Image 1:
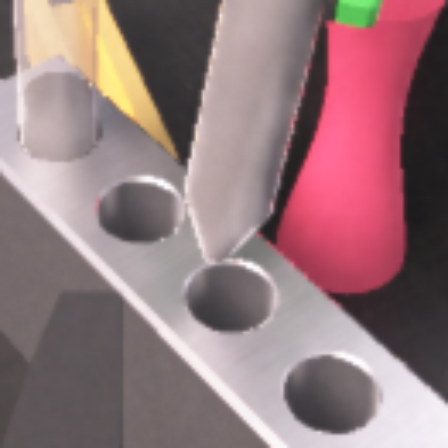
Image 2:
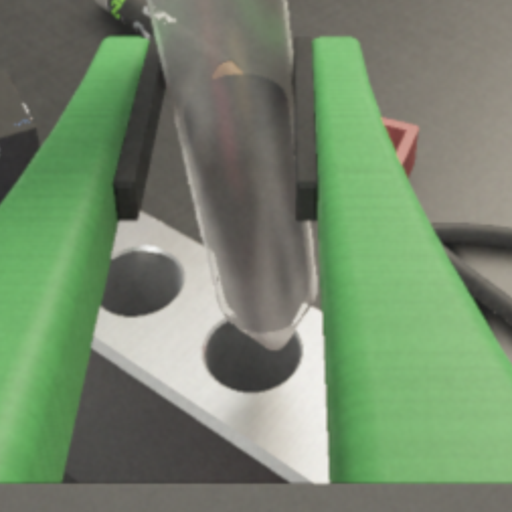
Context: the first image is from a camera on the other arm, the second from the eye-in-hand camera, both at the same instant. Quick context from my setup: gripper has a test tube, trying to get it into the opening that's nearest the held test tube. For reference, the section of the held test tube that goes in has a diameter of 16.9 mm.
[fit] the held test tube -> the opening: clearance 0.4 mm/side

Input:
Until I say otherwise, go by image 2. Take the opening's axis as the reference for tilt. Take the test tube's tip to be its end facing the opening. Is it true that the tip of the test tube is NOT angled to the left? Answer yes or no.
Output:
yes

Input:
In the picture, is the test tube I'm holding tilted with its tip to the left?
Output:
No

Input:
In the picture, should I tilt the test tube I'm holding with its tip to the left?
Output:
Yes

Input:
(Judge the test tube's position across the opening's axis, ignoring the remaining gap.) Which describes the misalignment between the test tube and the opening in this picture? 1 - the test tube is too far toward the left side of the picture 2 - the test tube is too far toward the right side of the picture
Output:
2

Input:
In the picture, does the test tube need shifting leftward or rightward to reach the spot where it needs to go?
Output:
It needs shifting leftward.

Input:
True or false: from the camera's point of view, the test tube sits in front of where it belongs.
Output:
True

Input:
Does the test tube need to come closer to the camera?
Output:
No.

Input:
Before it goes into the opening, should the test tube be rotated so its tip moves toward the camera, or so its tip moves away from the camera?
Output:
It should be rotated so its tip moves toward the camera.

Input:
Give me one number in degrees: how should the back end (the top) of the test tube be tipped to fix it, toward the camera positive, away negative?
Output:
-6°

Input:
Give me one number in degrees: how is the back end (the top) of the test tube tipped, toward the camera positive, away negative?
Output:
+6°
